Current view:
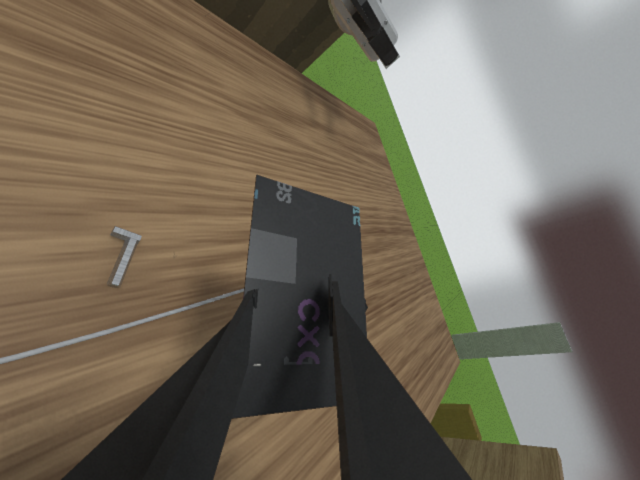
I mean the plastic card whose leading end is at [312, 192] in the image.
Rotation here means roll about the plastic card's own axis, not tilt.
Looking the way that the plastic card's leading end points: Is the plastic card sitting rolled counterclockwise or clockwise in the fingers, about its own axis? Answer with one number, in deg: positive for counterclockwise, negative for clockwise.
-32
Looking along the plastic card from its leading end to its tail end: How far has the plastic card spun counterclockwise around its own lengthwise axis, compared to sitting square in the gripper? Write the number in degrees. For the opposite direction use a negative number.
32
